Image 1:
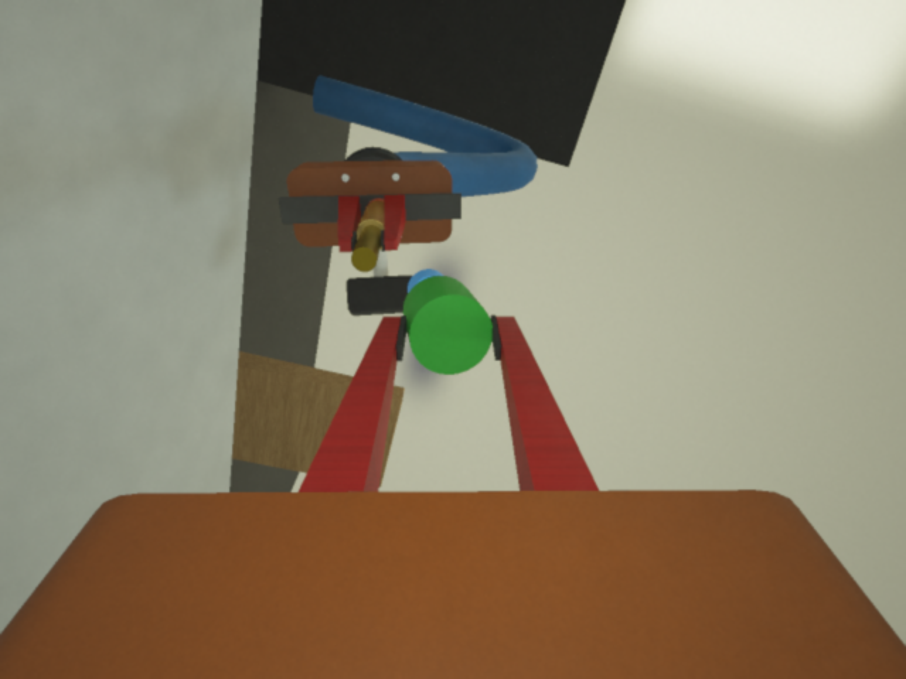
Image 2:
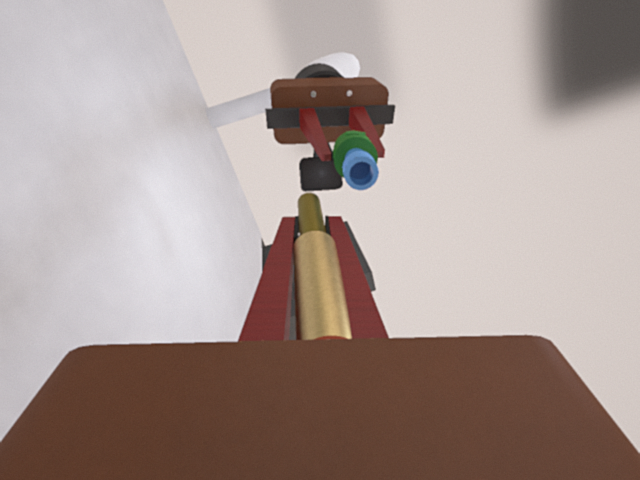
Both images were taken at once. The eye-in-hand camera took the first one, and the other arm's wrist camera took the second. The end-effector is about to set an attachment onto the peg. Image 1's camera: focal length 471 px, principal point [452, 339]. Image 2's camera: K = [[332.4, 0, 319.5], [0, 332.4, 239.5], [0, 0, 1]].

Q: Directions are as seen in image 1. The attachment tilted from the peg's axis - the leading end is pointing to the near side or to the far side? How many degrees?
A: Far side, 8 deg
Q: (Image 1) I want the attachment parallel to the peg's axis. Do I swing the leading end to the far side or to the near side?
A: Near side
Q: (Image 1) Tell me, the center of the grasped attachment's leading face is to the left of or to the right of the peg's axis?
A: Right
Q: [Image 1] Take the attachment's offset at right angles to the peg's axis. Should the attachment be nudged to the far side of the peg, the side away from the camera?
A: No
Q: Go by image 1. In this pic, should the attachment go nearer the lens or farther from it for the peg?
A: Nearer
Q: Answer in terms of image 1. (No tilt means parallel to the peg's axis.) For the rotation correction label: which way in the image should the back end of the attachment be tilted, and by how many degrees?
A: Left, 4°
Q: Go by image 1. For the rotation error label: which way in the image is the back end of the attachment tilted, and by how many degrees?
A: Right, 4°
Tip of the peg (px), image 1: [364, 259]
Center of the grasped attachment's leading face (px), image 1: [428, 289]
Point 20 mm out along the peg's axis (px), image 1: [359, 273]
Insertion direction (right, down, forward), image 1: [-0.07, -0.45, 0.89]
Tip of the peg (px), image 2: [308, 202]
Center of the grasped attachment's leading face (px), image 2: [361, 173]
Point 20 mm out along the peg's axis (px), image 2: [307, 188]
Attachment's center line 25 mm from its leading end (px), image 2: [357, 163]
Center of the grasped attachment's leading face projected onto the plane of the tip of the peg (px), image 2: [364, 180]
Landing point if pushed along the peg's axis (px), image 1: [427, 282]
